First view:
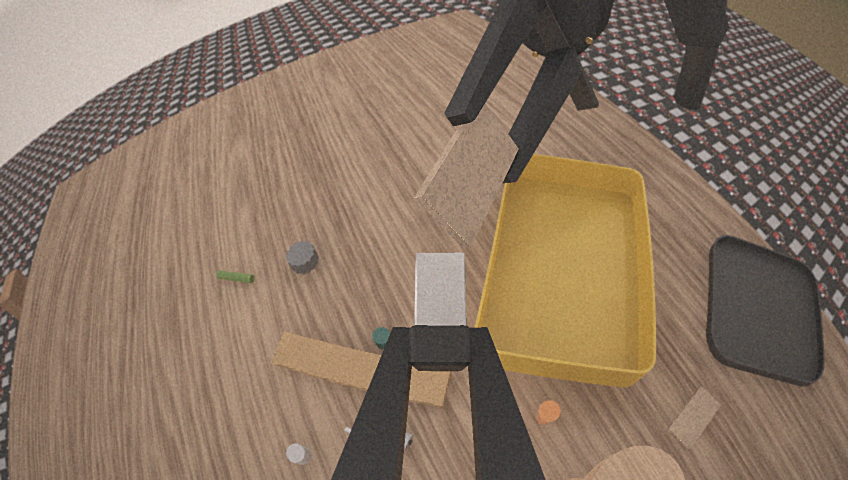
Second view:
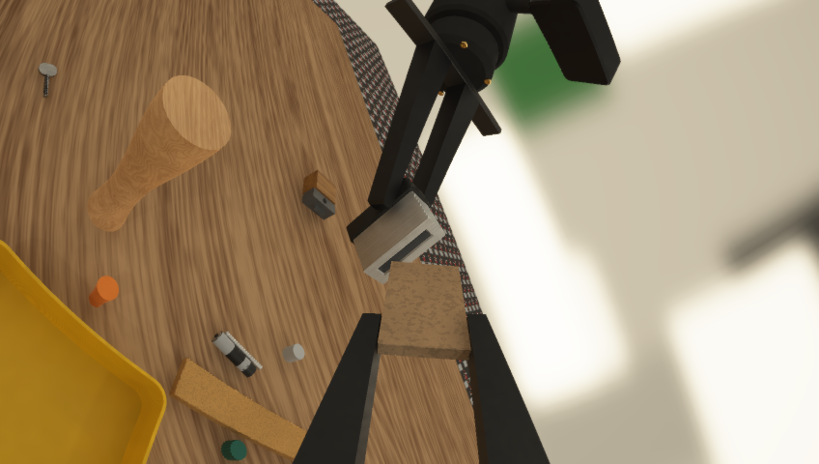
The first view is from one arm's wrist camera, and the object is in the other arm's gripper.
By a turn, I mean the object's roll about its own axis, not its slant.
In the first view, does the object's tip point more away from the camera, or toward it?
Toward

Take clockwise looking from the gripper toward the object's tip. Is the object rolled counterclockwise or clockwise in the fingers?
Clockwise

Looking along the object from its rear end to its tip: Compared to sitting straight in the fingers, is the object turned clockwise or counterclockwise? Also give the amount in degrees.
5 degrees clockwise
